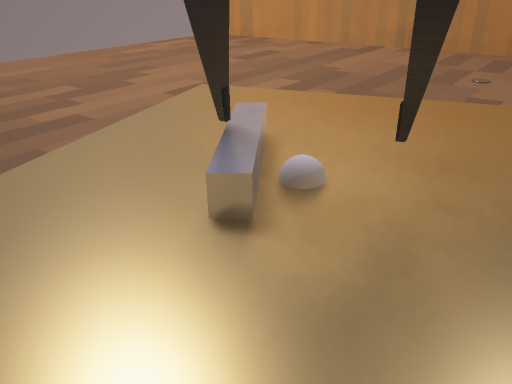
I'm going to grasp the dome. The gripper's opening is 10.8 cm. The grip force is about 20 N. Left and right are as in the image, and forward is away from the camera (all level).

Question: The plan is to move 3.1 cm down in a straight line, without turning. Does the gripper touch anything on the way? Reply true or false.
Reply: true
